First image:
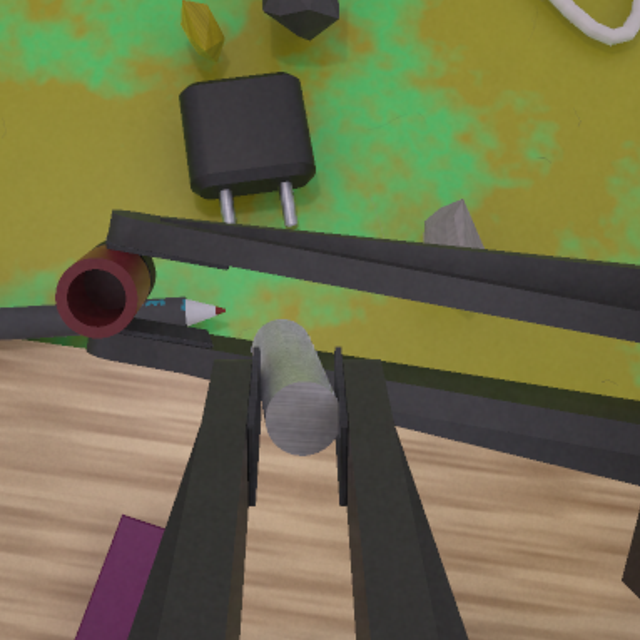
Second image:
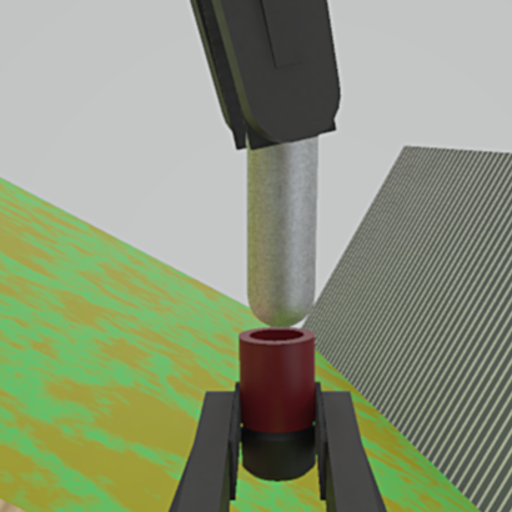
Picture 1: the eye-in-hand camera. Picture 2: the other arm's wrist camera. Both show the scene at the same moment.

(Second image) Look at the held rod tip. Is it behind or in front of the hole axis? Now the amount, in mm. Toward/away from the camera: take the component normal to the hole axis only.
in front, 29.3 mm
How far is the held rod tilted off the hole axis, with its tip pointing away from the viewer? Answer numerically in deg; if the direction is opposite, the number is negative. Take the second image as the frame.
5
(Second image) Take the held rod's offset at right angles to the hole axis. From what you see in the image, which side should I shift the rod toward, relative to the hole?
The left
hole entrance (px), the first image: x=96, y=298
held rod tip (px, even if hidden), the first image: x=279, y=342
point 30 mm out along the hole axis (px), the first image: x=54, y=342
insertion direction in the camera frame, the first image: [-0.01, -0.15, 0.99]
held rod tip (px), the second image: x=280, y=326
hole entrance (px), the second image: x=276, y=334
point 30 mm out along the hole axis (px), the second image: x=273, y=152
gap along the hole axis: 7.9 mm
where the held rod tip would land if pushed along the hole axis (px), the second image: x=281, y=384
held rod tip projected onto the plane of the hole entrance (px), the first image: x=280, y=330
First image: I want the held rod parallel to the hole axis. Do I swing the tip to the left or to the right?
right
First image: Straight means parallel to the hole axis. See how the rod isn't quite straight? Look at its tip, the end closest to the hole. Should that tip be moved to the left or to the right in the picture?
Right
